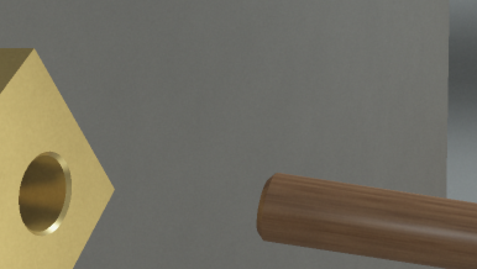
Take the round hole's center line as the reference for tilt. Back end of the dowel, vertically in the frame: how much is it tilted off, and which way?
7°, down
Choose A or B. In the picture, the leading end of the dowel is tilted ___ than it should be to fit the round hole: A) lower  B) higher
B
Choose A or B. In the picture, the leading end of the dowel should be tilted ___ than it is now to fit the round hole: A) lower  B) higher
A
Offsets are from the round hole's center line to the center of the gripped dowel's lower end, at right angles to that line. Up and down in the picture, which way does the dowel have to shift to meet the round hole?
Up
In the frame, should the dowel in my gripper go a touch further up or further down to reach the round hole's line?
up
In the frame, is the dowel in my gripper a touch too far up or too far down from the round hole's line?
down
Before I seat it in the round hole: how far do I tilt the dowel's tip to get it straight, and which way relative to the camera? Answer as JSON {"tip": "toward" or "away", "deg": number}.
{"tip": "away", "deg": 8}
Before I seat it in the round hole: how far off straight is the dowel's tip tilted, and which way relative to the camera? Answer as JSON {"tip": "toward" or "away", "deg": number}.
{"tip": "toward", "deg": 8}
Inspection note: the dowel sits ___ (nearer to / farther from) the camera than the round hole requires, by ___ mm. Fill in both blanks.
Farther from, 3.0 mm
